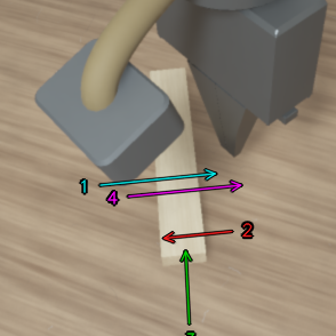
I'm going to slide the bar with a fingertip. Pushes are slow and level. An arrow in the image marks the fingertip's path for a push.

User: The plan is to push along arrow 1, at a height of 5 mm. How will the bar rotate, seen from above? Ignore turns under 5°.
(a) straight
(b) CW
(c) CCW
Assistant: c
